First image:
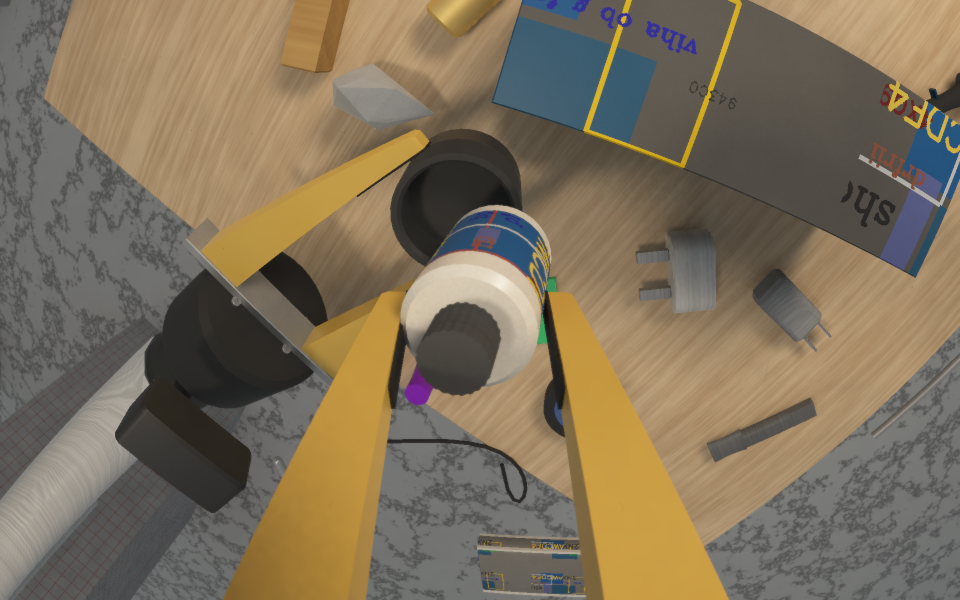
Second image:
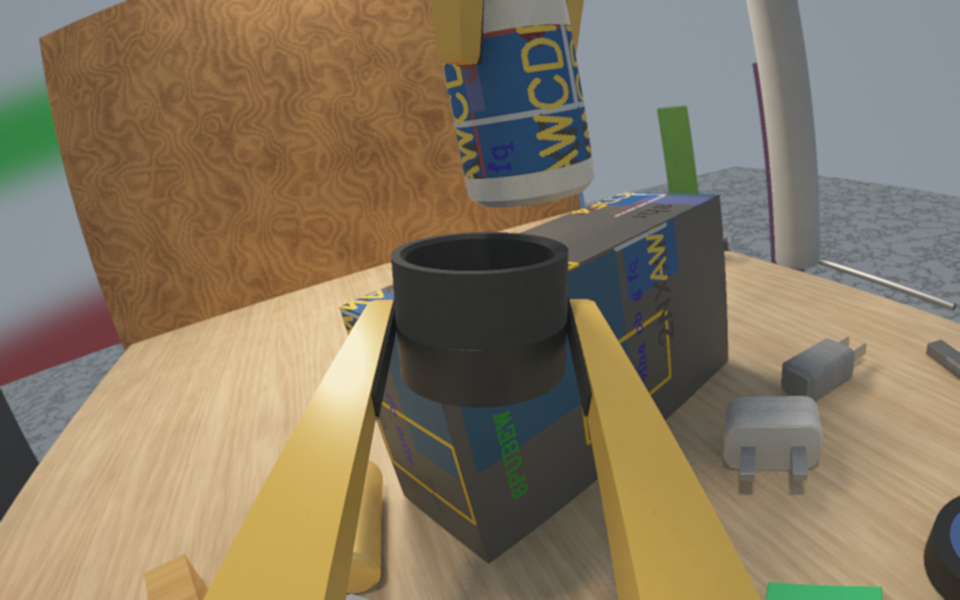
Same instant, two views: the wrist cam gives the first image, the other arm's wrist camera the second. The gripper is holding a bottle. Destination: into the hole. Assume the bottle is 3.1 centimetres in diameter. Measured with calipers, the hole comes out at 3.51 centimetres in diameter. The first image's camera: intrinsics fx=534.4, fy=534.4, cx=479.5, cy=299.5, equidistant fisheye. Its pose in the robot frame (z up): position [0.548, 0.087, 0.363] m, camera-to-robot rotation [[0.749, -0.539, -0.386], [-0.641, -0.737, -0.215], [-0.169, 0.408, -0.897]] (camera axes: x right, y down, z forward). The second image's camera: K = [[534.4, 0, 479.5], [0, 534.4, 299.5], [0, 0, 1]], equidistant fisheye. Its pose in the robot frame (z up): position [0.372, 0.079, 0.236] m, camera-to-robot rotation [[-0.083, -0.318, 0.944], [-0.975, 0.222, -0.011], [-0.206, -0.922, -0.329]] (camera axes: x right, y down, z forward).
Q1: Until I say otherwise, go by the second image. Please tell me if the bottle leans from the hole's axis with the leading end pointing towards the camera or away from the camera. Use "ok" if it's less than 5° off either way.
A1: ok
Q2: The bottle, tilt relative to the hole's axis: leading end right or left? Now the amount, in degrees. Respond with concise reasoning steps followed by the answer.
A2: Leading end at (532, 192)
30 mm back along its center line: (511, 70)
If it were straight, that would be at (530, 69)
The difference has a component of 20.1 px left
At about 4.26 px/mm, that's 20.1 / 4.26 = 4.7 mm
Its back end leans asin(4.7 / 30) = 9° that way, so its leading end points right
Final answer: Right, 9°
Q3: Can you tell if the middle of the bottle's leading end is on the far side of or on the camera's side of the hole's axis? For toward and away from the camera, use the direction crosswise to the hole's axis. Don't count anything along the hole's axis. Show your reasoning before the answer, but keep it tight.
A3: The second image: leading end at (532, 192), hole at (479, 249)
The first image: leading end at (499, 253), hole at (455, 216)
Let g be the gap along the axis, d the offset away from the second image's camera, and s the offset to the right in the second image
s ≈ 13.0 mm
In the second image it looks 13.5 mm out along the axis: 0.97 g + 0.23 d - 0.01 s = 13.5
In the first image it looks 7.7 mm out along the axis: 0.41 g - 0.67 d + 0.62 s = 7.7
Solving: g = 12.2 mm, d = 8.0 mm
Final answer: Far side
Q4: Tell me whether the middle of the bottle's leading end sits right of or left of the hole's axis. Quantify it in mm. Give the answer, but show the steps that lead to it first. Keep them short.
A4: Leading end at (532, 192), hole at (479, 249)
Gap along the axis ≈ 12.1 mm
Pushed straight in, it lands at (533, 241)
Its miss has a component of 53.8 px right
Scale that way ≈ 4.16 px/mm
Offset = 53.8 / 4.16 = 12.9 mm
Final answer: Right, 12.9 mm
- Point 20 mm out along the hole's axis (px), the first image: (449, 245)
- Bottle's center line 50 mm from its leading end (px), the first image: (463, 339)
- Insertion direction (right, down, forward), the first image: [0.05, -0.53, 0.84]
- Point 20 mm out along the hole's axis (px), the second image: (477, 163)
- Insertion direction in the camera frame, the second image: [0.03, 0.95, 0.32]
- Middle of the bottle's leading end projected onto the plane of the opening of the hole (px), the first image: (500, 236)
